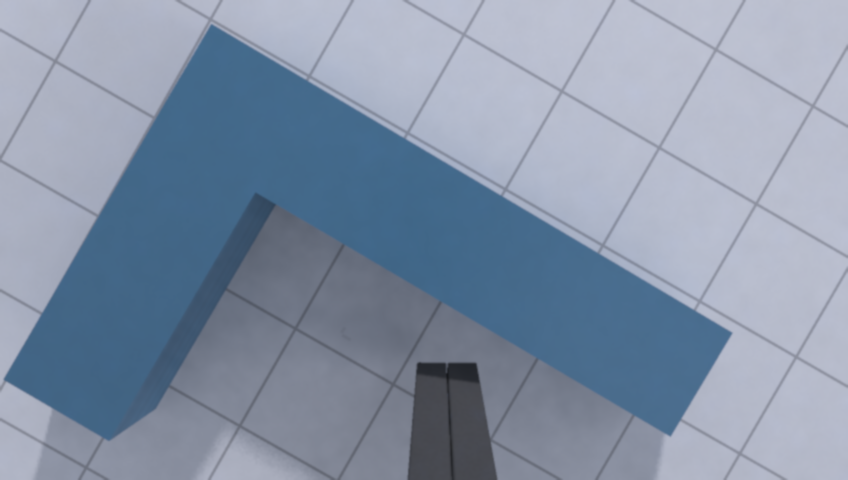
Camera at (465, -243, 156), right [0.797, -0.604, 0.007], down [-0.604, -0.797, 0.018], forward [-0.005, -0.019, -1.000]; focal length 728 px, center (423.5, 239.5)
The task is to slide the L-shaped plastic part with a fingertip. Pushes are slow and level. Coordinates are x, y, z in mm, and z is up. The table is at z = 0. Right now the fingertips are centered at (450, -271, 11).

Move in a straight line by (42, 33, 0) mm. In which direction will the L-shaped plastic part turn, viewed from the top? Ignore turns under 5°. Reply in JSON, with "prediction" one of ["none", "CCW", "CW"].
{"prediction": "CCW"}

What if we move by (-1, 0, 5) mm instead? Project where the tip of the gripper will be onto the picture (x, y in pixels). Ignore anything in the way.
(443, 388)
